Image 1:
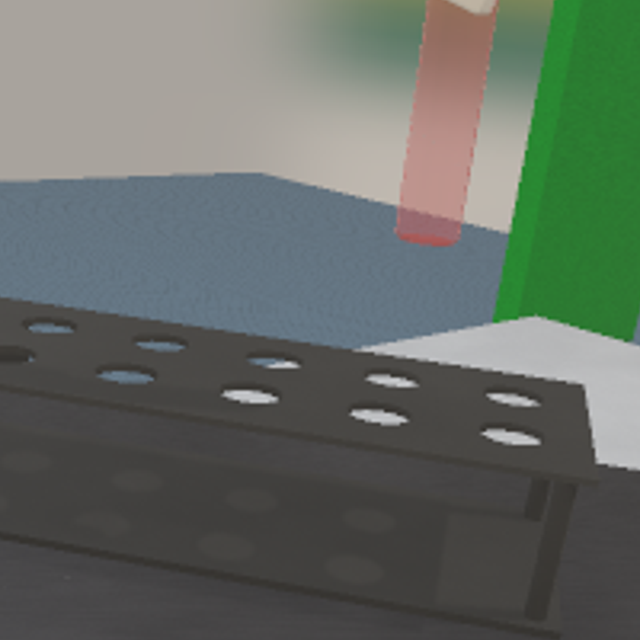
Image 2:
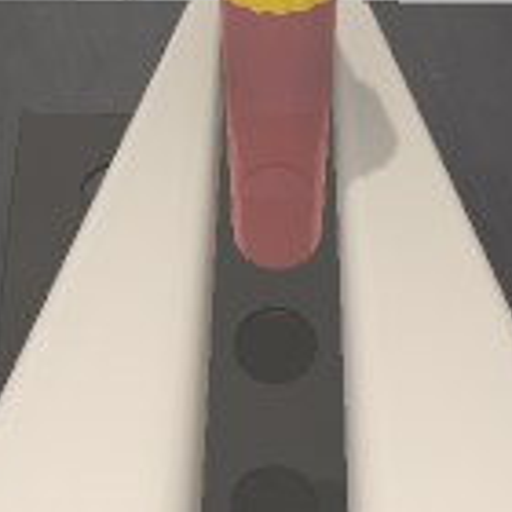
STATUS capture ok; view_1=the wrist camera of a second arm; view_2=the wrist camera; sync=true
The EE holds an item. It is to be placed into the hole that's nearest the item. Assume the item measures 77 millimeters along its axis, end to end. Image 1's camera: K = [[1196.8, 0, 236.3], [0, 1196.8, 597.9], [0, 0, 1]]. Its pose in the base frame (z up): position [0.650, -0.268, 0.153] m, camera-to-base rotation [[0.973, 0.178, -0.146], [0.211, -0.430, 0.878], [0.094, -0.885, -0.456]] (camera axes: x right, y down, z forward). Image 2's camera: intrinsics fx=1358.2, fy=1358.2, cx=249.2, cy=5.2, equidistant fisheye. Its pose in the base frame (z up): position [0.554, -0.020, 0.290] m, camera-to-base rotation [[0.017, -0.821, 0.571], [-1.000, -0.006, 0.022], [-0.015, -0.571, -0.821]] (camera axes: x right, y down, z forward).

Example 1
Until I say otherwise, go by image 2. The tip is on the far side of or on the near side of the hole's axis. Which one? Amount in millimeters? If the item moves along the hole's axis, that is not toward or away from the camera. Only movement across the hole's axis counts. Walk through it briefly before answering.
Image 2: tip at (277, 232), hole at (275, 345)
Image 1: tip at (426, 239), hole at (379, 412)
Let g be the gap along the axis, d the offset away from image 2's camera, and s the offset to the right in image 2
s ≈ 0.1 mm
In image 2 it looks 16.6 mm out along the axis: 0.35 g + 0.94 d = 16.6
In image 1 it looks 34.8 mm out along the axis: 0.95 g - 0.02 d - 0.3 s = 34.8
Solving: g = 36.7 mm, d = 4.0 mm
Answer: far side, 4.0 mm
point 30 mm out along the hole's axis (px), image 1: (401, 270)
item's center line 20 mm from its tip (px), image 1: (442, 133)
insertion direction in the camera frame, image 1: [-0.09, 0.89, 0.46]
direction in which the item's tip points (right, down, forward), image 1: [-0.08, 0.89, 0.45]
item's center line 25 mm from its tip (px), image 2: (277, 151)
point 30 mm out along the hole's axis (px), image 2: (275, 275)
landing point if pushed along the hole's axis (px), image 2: (276, 323)
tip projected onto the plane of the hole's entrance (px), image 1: (397, 415)

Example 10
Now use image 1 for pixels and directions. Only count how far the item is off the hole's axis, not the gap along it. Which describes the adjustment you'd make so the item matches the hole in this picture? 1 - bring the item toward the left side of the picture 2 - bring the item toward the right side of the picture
1
